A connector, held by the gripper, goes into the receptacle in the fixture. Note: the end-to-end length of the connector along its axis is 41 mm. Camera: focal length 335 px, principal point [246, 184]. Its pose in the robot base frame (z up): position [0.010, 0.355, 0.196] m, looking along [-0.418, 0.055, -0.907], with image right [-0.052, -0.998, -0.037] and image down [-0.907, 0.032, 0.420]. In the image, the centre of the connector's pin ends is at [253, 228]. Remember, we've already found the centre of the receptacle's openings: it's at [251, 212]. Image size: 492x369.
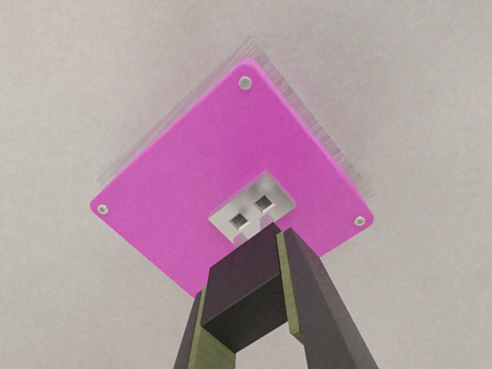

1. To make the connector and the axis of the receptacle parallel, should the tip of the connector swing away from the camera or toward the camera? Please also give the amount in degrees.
Toward, 1°
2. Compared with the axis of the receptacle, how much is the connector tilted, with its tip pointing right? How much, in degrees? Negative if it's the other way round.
-2
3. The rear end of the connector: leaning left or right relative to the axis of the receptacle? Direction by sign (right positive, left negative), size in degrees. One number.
2
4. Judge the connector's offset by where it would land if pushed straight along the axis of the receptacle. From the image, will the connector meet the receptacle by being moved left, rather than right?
Yes
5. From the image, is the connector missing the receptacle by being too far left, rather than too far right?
No
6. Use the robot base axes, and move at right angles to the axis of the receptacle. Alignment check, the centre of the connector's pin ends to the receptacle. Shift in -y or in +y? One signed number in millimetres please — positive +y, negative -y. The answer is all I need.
0.9
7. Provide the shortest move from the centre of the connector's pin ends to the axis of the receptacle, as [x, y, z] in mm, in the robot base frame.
[1.1, 0.9, 0.0]
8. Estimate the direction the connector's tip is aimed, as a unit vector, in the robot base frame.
[-0.02, 0.03, -1.00]
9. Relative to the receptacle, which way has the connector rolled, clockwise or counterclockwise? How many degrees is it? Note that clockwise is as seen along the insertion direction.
0°
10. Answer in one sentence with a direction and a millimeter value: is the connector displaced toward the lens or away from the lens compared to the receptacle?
It is displaced 1.0 mm away from the lens.
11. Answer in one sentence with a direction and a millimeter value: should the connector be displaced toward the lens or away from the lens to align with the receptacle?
It should be displaced 1.0 mm toward the lens.
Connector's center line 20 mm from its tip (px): [254, 263]
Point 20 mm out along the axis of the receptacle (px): [250, 243]
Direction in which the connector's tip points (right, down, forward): [0.01, -0.40, 0.92]
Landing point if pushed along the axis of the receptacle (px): [254, 215]
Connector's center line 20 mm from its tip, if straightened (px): [252, 265]
